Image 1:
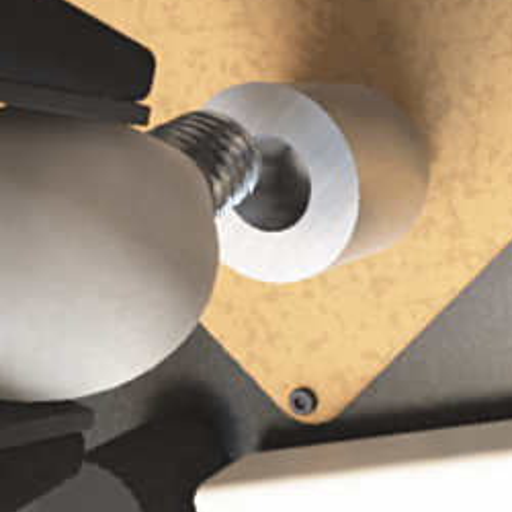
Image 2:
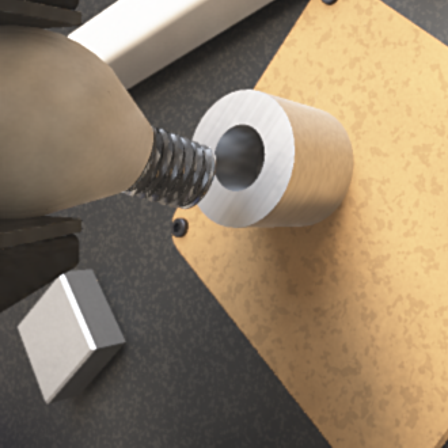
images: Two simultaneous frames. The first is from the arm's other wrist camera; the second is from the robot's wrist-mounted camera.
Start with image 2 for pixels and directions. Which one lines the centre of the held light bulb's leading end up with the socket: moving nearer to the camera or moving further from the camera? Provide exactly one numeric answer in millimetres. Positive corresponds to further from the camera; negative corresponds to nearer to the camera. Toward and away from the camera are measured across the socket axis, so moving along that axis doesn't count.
0.6
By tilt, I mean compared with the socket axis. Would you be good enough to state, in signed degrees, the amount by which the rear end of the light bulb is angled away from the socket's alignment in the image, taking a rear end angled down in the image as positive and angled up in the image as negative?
-11.6°
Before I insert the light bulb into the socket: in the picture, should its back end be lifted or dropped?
Dropped
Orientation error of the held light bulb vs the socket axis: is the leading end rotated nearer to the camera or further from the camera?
nearer
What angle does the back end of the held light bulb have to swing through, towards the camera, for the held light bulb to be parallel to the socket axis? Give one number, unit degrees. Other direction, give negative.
11.4
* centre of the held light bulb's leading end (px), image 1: (215, 155)
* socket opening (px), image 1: (266, 184)
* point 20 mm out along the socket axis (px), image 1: (149, 204)
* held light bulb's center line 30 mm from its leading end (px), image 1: (33, 264)
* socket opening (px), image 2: (238, 157)
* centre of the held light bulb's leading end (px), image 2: (196, 177)
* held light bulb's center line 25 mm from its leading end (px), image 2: (41, 128)
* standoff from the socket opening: 9.8 mm
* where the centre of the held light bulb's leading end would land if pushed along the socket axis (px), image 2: (237, 181)
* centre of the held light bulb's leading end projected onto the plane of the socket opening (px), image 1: (267, 150)
